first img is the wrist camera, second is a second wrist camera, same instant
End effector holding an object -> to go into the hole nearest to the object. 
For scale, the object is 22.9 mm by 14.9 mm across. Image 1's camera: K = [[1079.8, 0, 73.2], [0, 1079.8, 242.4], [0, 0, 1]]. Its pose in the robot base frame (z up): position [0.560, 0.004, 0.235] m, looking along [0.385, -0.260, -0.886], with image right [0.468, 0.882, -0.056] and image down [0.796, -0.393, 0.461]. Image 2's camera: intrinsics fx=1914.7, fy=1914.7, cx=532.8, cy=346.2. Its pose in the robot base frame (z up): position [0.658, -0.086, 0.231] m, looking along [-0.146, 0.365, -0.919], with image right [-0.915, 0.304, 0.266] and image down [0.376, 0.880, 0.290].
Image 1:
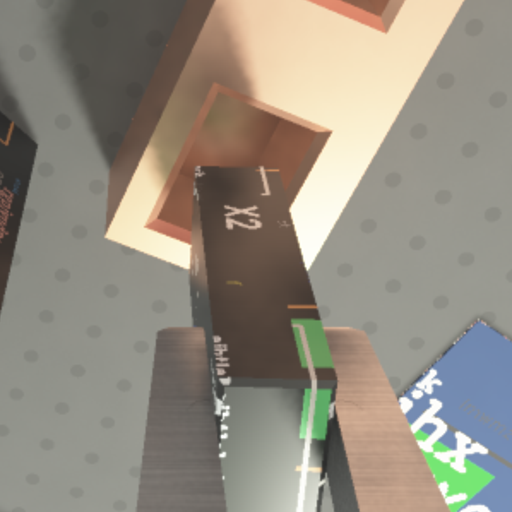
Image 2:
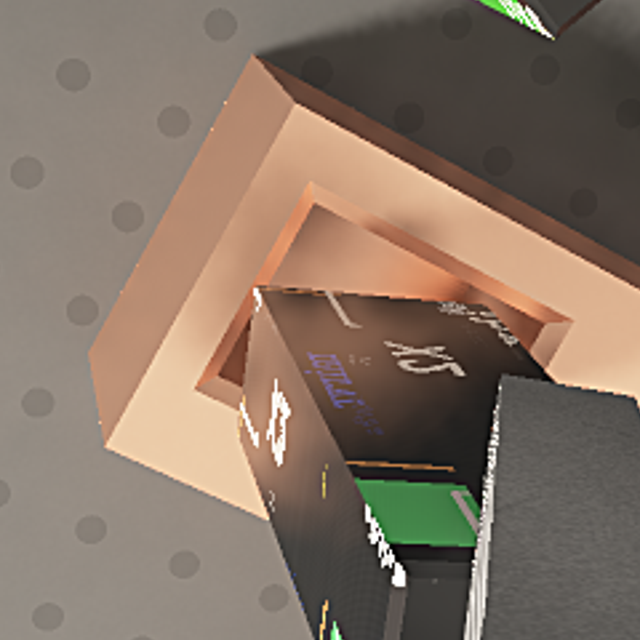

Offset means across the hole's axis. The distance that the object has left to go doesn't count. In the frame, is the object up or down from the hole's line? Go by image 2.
It's up from the line in the frame.
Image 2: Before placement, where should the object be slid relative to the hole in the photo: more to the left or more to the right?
It should be slid more to the right.
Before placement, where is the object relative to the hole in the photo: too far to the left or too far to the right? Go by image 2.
It's too far to the left.
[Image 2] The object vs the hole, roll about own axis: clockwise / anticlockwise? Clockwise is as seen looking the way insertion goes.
Anticlockwise
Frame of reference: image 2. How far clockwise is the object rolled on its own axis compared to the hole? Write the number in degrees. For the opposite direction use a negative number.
-22
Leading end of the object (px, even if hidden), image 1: [232, 221]
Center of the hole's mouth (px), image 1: [235, 180]
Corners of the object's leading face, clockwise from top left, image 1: [198, 168], [272, 169], [263, 272], [193, 270]
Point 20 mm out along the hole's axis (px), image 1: [244, 227]
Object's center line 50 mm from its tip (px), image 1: [257, 375]
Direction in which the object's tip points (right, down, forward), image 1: [0.06, -0.46, 0.89]
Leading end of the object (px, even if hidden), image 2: [361, 365]
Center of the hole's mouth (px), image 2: [388, 354]
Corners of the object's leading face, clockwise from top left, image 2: [262, 291], [474, 310], [455, 436], [245, 422]
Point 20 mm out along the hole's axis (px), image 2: [430, 417]
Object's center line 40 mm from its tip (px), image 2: [453, 517]
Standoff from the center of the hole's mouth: 8.5 mm
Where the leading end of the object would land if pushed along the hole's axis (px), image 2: [345, 341]
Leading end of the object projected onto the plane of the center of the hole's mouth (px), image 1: [228, 202]
